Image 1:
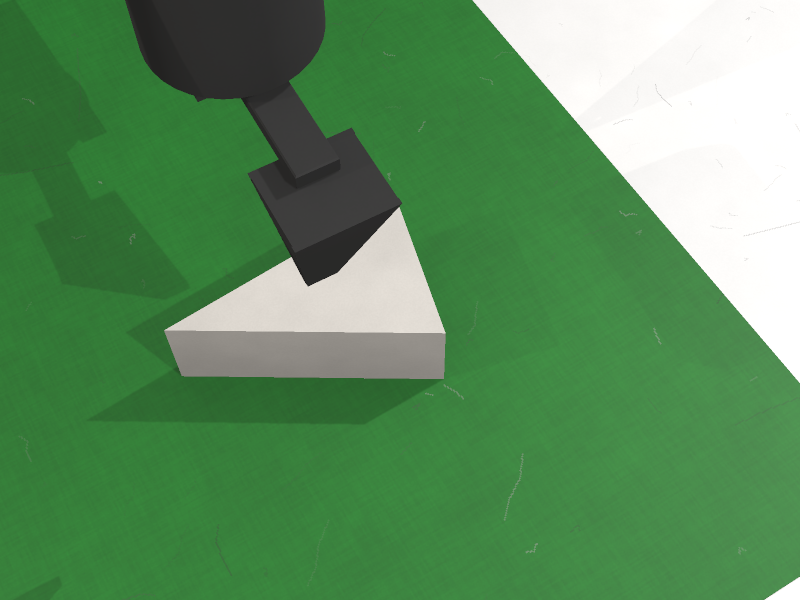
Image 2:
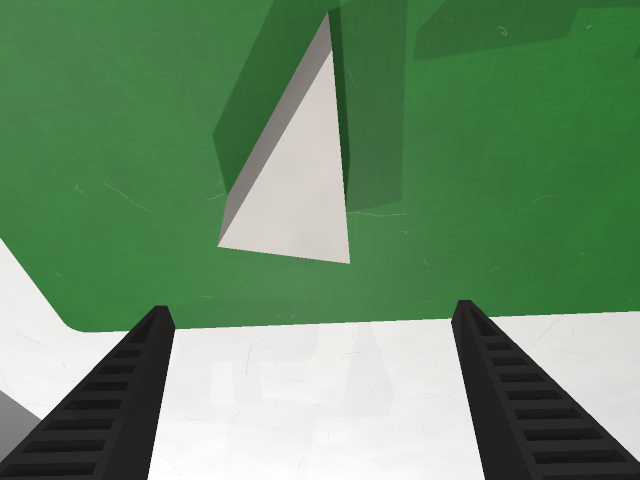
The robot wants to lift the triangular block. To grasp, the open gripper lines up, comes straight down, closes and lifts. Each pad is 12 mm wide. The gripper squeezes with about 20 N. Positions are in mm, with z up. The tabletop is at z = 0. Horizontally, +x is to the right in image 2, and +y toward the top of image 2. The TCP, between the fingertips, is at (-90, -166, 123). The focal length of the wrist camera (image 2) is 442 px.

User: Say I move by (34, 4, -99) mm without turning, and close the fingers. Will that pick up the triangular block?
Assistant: No

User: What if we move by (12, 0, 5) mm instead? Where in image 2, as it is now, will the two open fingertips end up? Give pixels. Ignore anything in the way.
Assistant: (207, 330) and (497, 324)

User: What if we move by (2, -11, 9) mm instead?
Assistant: (180, 359) and (460, 353)

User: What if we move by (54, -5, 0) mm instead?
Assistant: (343, 322) and (616, 316)

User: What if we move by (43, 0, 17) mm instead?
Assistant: (308, 360) and (614, 354)

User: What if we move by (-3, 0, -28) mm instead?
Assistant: (179, 253) and (428, 249)

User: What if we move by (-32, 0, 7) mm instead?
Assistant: (60, 338) and (356, 332)

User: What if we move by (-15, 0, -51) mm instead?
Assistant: (161, 212) and (387, 209)

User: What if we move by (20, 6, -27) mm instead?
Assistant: (242, 242) and (497, 237)
